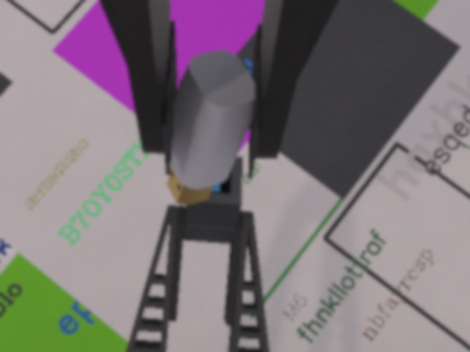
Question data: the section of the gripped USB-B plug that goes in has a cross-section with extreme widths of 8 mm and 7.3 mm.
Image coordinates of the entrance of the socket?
(216, 178)

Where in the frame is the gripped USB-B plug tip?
(185, 190)

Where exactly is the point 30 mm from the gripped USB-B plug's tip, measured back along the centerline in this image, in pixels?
(213, 105)

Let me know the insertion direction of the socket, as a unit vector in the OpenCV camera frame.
[-0.07, 0.44, 0.90]

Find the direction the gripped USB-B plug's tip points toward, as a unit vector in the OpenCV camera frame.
[-0.19, 0.49, 0.85]

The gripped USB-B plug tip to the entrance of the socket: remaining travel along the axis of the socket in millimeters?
9.6 mm

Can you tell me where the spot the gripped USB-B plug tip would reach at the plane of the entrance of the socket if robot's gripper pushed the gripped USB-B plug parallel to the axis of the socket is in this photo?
(183, 209)

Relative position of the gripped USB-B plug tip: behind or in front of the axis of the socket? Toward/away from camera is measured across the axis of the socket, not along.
in front

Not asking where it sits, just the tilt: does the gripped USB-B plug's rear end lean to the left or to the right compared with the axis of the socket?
right

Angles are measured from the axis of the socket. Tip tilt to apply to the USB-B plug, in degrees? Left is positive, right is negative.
-6°

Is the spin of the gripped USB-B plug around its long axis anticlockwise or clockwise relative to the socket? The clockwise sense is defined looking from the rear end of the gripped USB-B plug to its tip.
anticlockwise

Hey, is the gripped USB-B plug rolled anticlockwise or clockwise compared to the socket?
anticlockwise

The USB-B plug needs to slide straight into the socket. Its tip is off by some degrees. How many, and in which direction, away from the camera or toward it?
4 degrees, toward the camera.

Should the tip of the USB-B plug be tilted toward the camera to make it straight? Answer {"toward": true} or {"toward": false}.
{"toward": false}
